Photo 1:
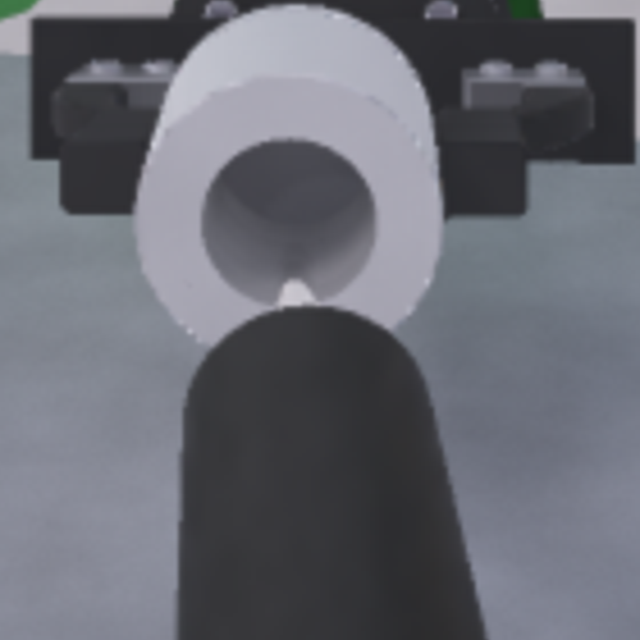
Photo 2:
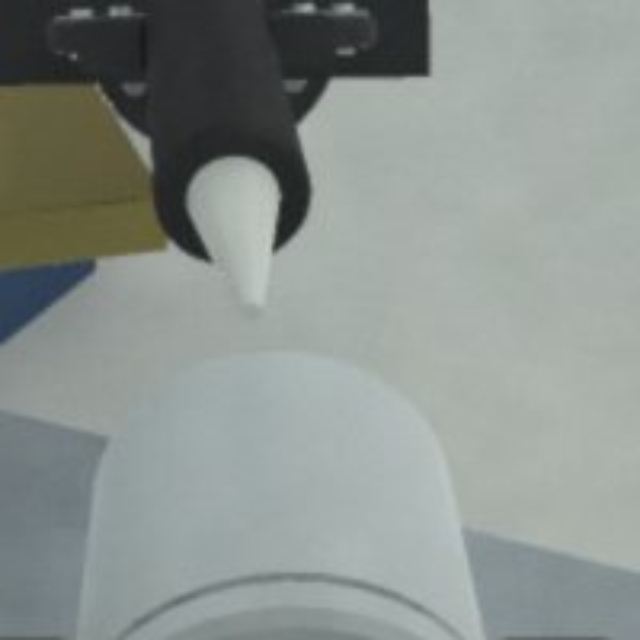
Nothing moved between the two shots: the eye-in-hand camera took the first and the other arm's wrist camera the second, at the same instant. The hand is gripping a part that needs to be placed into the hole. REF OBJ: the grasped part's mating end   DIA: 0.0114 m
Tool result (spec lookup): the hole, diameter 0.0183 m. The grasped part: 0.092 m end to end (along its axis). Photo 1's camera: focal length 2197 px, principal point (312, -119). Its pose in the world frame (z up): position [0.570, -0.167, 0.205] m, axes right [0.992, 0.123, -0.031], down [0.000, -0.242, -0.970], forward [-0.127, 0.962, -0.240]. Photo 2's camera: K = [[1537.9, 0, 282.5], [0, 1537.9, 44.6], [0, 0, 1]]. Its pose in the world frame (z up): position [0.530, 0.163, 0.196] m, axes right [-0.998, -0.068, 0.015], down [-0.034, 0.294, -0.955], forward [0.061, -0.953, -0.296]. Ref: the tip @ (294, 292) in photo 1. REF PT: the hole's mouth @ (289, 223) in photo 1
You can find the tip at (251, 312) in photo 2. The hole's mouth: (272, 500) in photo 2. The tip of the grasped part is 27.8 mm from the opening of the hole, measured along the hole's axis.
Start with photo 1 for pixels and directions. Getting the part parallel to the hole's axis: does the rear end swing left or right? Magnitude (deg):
left, 3.5°
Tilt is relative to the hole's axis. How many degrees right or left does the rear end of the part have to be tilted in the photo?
3.5° left.
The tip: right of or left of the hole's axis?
right
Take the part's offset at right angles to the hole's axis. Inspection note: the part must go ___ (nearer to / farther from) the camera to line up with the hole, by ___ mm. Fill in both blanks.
Farther from, 3 mm
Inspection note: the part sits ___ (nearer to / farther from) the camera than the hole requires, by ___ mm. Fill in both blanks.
Nearer to, 3 mm
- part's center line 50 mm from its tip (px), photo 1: (321, 558)
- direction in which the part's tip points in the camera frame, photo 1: [-0.04, -0.18, 0.98]
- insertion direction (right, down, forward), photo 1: [0.02, -0.17, 0.99]
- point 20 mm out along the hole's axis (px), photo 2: (265, 374)
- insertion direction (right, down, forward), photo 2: [0.04, 0.37, -0.93]
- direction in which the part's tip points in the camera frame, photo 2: [0.10, 0.35, -0.93]
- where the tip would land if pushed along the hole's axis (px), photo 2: (257, 476)
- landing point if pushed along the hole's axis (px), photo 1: (301, 198)
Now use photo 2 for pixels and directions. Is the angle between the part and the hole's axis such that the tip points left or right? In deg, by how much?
right, 3.5°
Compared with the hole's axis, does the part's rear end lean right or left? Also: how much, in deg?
left, 3.5°
